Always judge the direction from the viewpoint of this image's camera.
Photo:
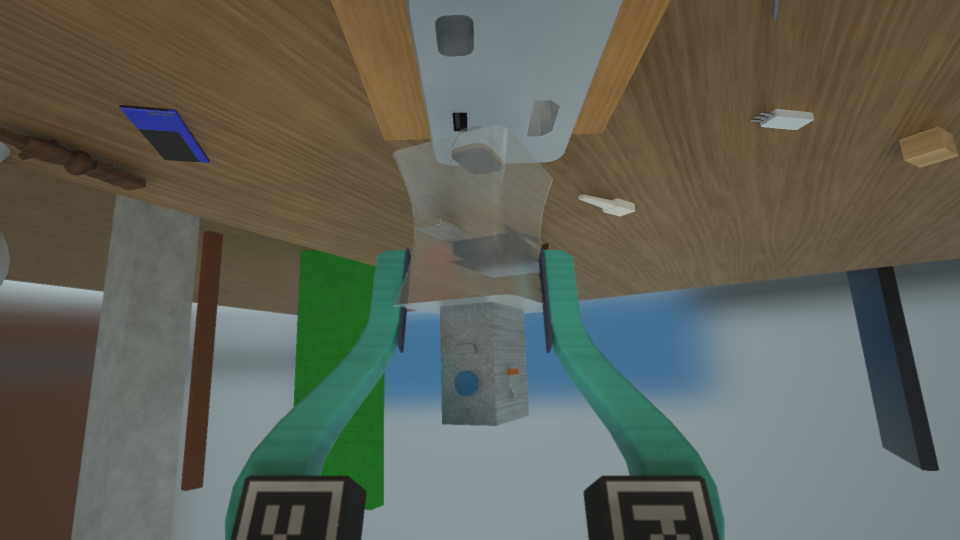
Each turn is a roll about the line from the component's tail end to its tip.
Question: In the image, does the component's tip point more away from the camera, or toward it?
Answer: away

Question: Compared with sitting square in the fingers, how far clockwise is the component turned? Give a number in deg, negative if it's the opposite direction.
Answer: -26

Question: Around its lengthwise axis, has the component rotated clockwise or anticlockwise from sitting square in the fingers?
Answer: anticlockwise
